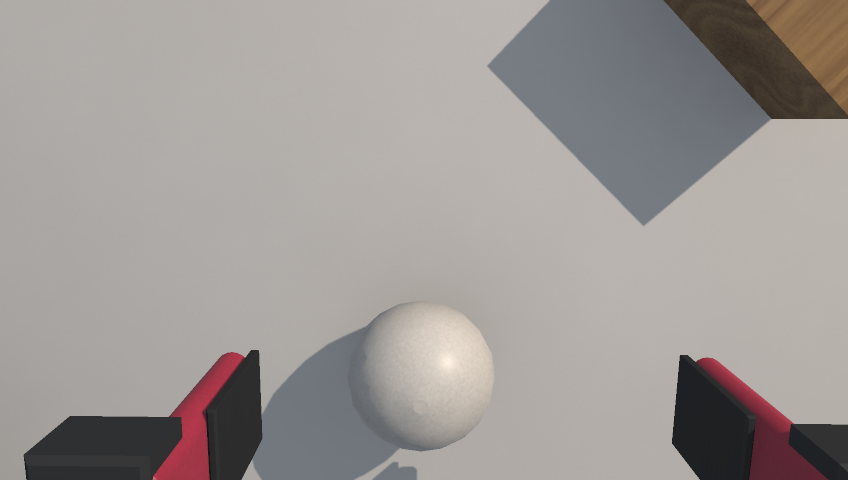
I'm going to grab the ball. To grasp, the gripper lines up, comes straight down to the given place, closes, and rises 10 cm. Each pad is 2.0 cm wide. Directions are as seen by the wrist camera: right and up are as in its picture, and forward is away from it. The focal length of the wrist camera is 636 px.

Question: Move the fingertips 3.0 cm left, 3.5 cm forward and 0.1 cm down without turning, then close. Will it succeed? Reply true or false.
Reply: true

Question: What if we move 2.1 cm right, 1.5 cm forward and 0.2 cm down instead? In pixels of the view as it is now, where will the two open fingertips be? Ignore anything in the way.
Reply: (368, 389) and (740, 394)
